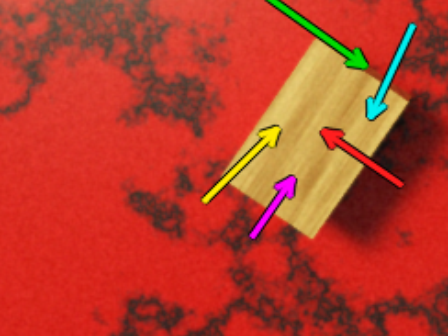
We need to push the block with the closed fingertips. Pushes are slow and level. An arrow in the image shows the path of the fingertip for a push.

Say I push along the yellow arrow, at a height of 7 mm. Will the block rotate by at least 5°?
Yes.
